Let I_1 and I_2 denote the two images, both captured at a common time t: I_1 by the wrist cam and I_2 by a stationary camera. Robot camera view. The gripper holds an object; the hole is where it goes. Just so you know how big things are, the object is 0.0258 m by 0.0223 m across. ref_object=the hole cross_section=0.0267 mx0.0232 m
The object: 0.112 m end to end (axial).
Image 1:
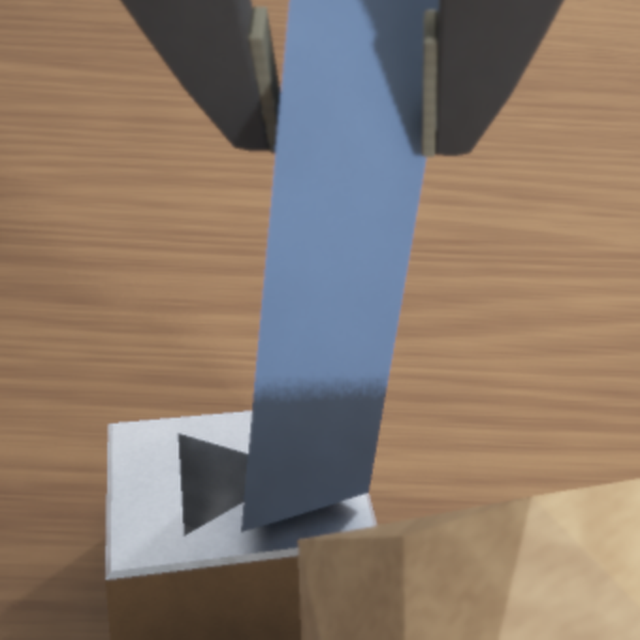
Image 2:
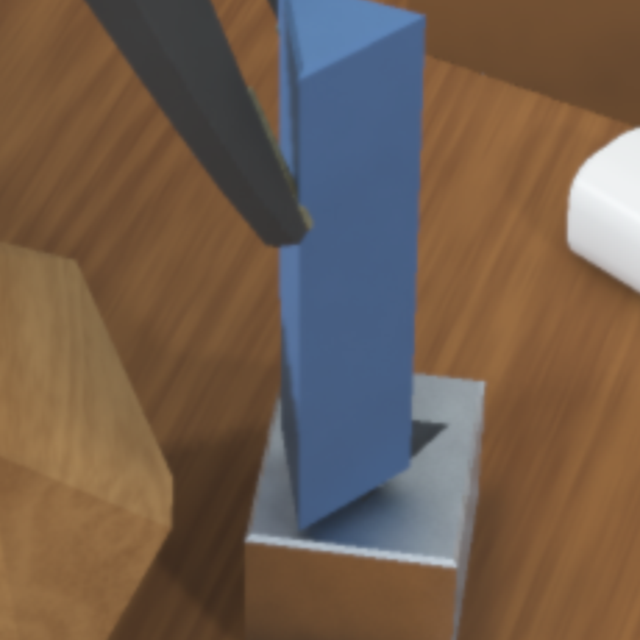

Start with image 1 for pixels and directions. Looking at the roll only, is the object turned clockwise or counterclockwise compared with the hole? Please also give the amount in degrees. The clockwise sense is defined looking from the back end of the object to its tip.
14 degrees clockwise
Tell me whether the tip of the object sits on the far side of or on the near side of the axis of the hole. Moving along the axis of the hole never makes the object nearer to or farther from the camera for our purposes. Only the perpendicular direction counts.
Near side
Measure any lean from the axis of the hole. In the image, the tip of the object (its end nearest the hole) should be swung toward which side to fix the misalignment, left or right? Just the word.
right
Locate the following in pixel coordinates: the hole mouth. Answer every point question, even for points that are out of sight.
(221, 477)
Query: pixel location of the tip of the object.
(290, 488)
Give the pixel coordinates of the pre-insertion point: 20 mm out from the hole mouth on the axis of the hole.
(221, 399)
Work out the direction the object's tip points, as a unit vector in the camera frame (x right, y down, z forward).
[-0.15, 0.86, 0.49]
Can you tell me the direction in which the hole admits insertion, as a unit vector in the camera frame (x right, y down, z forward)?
[-0.10, 0.86, 0.51]
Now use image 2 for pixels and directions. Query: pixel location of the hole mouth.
(373, 444)
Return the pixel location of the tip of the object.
(329, 478)
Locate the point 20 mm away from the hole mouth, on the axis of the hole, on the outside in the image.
(376, 366)
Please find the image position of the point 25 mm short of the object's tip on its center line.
(330, 385)
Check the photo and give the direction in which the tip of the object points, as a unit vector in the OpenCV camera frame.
[0.06, 0.74, 0.67]
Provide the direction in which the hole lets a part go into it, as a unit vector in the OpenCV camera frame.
[0.05, 0.77, 0.63]
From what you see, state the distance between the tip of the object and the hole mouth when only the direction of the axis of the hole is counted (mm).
2.2
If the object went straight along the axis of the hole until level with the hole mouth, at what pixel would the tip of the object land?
(329, 486)
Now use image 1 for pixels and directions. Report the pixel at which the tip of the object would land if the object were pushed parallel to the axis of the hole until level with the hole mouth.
(290, 496)
